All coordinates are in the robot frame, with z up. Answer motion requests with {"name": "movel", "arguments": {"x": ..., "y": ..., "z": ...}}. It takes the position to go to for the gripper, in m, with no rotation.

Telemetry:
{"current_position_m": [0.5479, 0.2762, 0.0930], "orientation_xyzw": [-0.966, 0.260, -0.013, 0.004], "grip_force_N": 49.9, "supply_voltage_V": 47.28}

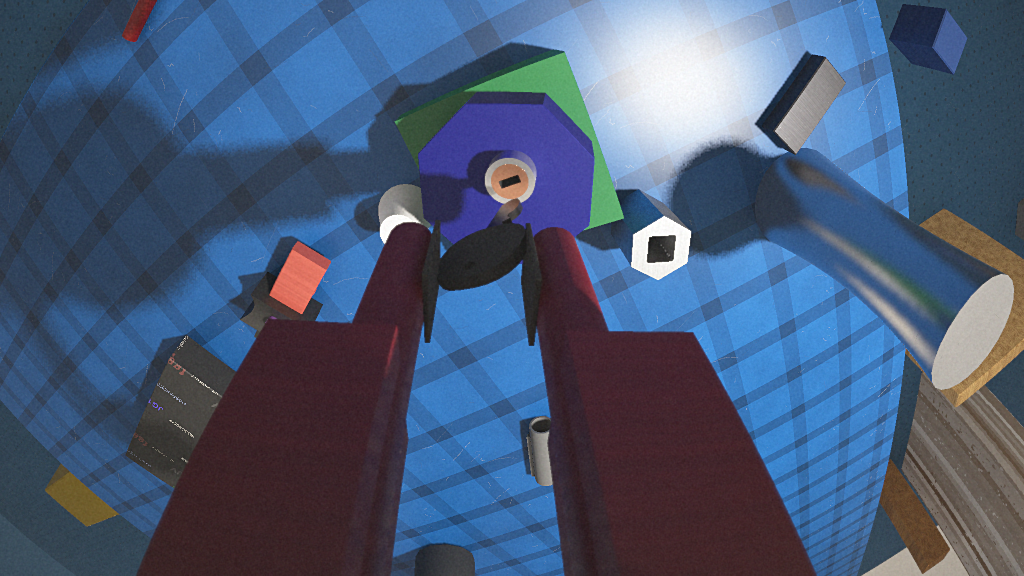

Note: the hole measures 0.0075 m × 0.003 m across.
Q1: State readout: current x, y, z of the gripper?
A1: [0.5479, 0.2762, 0.0930]

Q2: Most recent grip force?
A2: 49.9 N
